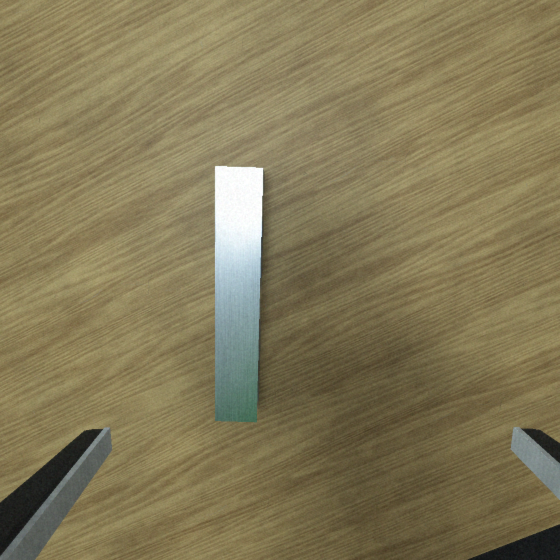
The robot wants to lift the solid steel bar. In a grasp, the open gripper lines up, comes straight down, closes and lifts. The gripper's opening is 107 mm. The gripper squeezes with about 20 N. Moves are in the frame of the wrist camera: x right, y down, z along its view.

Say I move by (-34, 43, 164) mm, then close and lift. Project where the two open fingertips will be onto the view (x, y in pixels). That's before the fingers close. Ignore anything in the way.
(169, 398) and (318, 397)

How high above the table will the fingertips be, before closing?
18 mm

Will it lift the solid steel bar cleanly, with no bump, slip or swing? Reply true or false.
false

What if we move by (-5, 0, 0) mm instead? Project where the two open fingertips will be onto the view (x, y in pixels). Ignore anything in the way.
(92, 438) and (491, 437)

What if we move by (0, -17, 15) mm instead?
(134, 360) and (480, 360)

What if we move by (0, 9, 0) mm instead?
(111, 471) and (511, 470)
